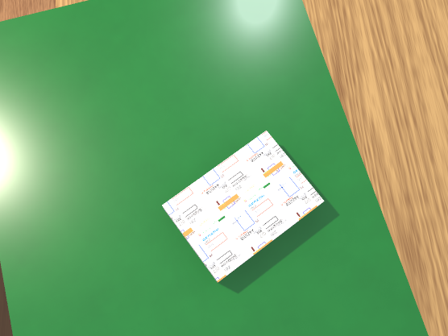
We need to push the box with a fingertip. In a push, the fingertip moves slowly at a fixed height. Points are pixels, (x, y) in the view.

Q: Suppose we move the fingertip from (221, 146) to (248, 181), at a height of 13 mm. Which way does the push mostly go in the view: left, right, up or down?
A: down

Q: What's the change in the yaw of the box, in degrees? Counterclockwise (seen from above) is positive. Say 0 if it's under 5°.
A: -22
